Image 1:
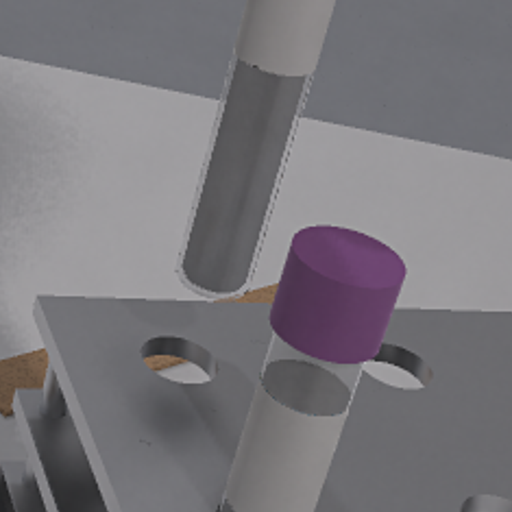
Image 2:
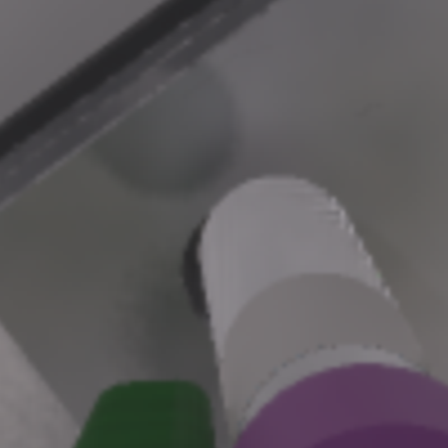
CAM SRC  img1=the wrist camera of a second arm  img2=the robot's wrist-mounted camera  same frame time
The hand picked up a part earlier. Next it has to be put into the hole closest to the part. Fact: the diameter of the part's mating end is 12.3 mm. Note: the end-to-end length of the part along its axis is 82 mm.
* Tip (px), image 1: (211, 280)
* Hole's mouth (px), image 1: (179, 359)
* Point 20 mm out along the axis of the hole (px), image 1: (208, 257)
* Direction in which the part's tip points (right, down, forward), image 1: [-0.15, 0.88, 0.46]
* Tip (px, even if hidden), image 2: (277, 250)
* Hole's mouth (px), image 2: (257, 271)
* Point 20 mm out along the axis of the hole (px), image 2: (272, 321)
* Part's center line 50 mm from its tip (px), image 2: (333, 408)
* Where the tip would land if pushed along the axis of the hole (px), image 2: (266, 221)
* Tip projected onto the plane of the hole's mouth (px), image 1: (192, 349)
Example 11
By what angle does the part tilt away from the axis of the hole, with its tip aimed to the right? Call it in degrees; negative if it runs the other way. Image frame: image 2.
0
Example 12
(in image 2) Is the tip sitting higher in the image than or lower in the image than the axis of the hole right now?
Higher
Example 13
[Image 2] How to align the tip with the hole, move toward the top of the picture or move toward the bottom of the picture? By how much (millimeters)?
Down, 4 mm
